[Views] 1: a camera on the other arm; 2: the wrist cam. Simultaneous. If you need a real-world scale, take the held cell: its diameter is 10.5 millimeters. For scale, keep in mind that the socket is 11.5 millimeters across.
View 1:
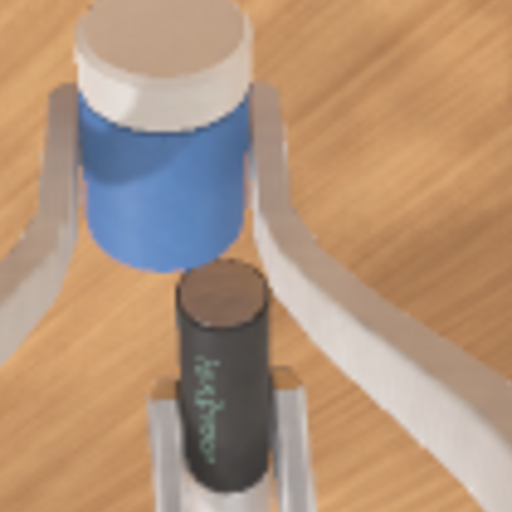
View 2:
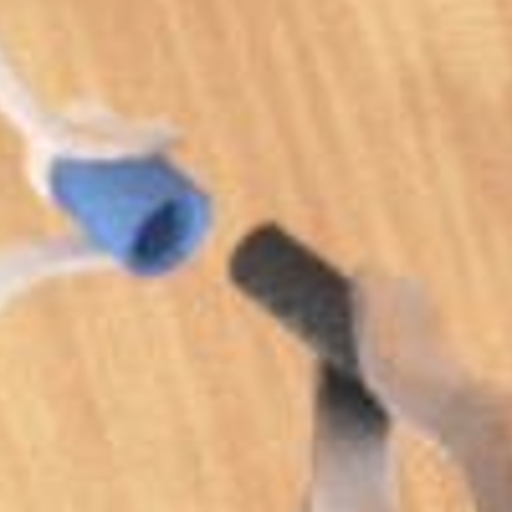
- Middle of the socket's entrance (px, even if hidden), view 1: (165, 212)
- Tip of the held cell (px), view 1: (222, 292)
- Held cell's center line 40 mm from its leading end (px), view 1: (229, 496)
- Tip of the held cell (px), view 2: (252, 252)
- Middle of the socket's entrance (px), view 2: (169, 233)
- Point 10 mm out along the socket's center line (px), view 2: (214, 273)
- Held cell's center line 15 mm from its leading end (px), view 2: (330, 312)
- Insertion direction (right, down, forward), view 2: [-0.69, -0.61, 0.39]
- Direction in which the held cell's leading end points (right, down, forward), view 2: [-0.72, -0.57, 0.40]
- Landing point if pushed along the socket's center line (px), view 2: (189, 197)
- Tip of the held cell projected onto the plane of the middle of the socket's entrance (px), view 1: (225, 203)

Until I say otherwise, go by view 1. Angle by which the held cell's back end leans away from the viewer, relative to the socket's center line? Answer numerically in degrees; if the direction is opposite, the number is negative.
1

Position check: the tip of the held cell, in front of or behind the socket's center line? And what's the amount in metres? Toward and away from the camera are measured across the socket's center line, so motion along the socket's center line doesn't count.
Behind, 0.0013 m

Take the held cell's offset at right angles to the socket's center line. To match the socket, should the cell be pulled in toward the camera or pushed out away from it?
Pulled in

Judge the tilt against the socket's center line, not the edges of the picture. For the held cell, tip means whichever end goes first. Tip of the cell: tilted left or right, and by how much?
Left by 2°

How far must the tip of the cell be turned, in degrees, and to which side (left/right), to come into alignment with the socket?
2 degrees, right
